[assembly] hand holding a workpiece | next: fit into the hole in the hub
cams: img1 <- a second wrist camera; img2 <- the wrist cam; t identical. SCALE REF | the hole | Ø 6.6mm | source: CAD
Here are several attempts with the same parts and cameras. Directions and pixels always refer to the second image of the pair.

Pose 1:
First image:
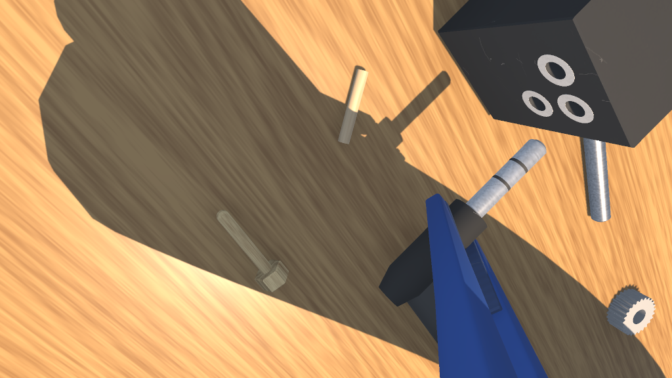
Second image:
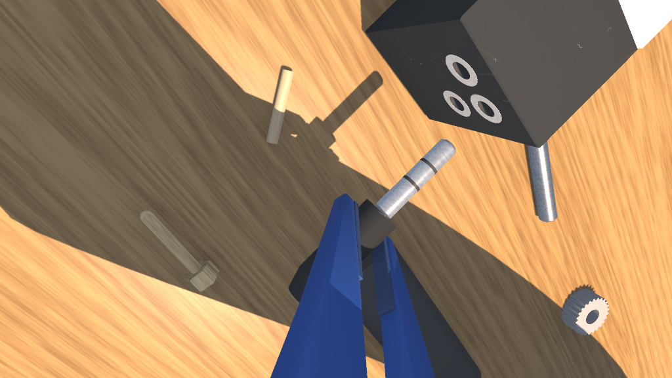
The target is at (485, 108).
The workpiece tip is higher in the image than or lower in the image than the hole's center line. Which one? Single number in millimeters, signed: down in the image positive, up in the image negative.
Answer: 0.0
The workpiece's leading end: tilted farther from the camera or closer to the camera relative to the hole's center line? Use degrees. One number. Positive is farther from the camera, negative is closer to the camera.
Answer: 0
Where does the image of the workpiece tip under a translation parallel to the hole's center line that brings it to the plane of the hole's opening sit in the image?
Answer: (485, 108)
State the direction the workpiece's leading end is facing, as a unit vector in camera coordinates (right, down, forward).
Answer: [0.71, -0.70, 0.02]

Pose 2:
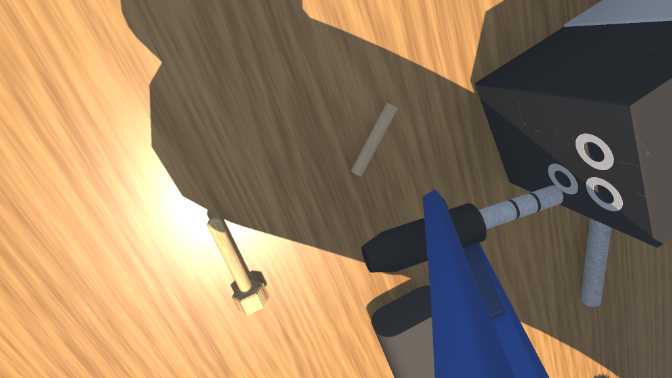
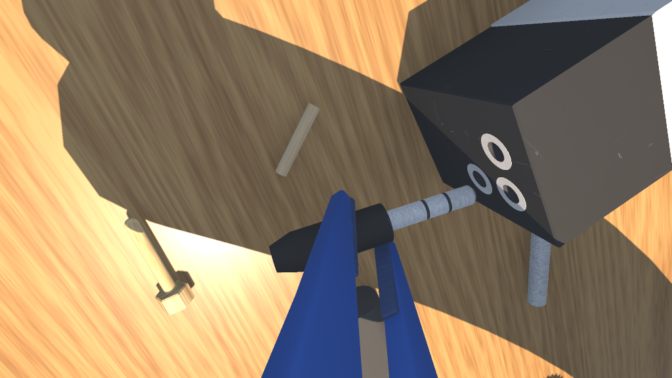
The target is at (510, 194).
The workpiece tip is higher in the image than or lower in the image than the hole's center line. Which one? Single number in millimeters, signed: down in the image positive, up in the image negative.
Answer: -6.5
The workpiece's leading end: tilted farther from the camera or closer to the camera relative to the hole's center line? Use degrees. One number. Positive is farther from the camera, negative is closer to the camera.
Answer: 8
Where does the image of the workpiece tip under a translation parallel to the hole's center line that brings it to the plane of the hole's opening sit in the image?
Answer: (487, 183)
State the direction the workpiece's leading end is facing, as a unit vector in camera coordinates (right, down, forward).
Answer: [0.94, -0.29, 0.15]

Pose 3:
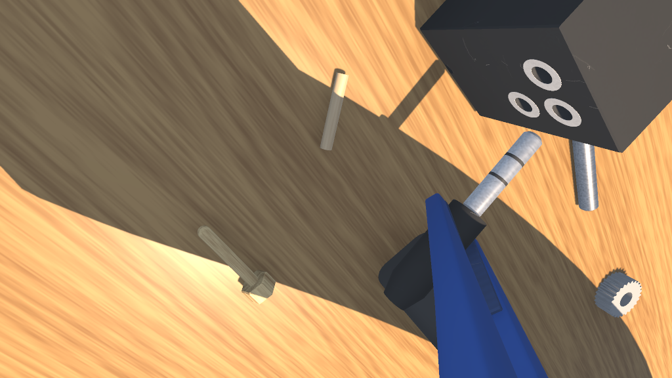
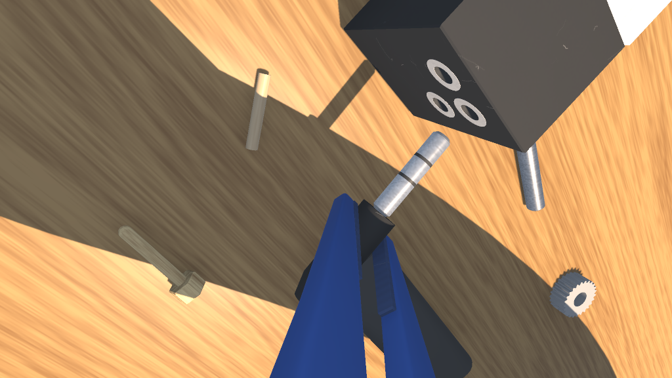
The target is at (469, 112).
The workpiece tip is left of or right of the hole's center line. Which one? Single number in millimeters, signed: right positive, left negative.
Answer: -1.0
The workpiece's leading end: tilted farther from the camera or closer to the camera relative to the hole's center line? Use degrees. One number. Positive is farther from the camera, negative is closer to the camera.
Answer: -3
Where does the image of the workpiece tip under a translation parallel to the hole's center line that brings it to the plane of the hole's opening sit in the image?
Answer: (466, 111)
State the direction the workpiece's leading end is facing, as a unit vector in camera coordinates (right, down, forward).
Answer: [0.64, -0.77, -0.05]

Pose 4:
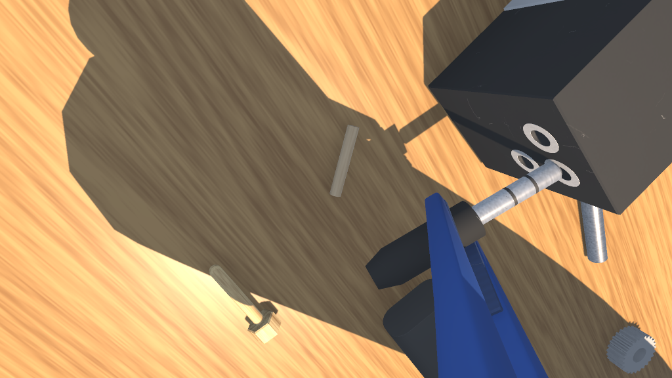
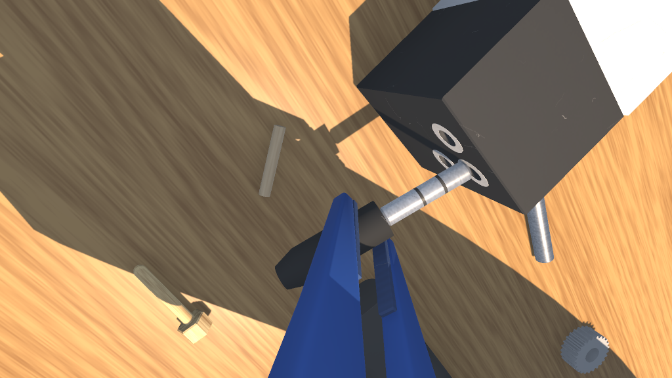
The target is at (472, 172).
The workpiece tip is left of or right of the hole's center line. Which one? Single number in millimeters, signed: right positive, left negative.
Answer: -2.1
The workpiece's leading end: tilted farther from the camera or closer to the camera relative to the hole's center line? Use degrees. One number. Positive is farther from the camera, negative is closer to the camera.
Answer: 3
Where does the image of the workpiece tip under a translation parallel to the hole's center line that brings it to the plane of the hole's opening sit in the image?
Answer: (468, 167)
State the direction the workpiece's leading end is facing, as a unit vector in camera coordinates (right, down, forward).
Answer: [0.86, -0.50, 0.02]

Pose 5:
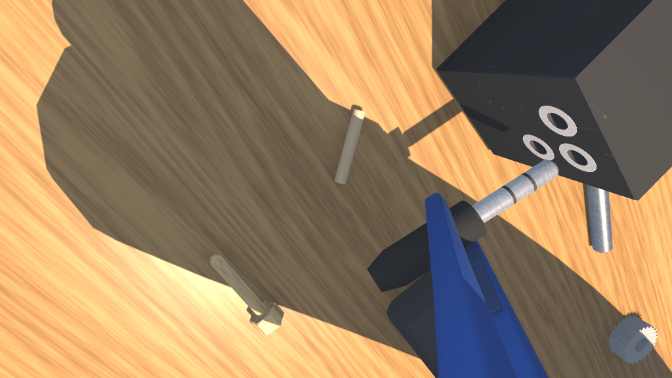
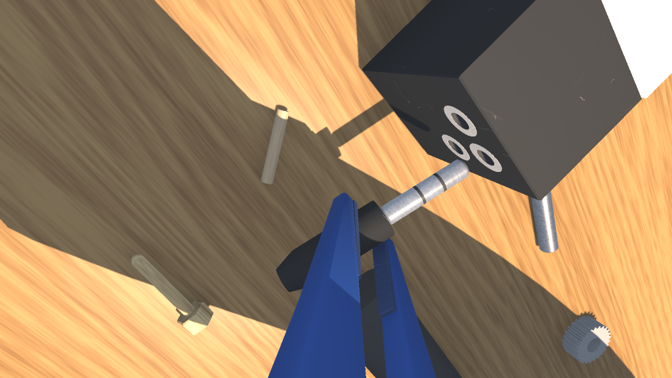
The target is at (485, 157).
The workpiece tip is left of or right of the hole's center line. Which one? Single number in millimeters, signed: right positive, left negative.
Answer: -2.5
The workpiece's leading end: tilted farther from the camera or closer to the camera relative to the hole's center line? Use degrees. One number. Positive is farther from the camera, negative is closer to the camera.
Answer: 5
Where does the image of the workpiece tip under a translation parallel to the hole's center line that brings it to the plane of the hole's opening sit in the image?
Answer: (475, 155)
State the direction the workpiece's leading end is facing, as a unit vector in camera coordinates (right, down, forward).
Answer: [0.85, -0.52, 0.06]

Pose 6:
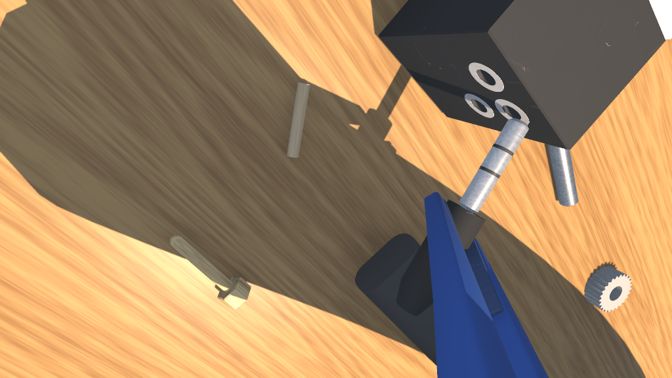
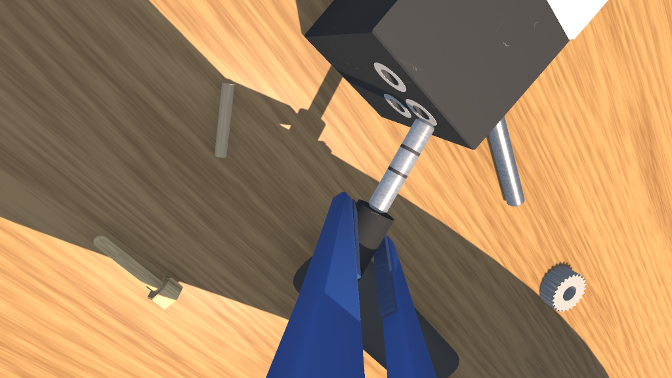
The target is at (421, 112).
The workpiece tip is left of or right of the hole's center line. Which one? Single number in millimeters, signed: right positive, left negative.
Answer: 3.0
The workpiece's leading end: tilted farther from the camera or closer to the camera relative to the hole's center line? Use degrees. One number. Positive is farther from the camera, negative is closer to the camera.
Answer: -7
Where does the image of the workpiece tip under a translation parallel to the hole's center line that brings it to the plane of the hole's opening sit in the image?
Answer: (431, 116)
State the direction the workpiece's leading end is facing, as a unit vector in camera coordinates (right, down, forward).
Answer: [0.48, -0.87, -0.13]
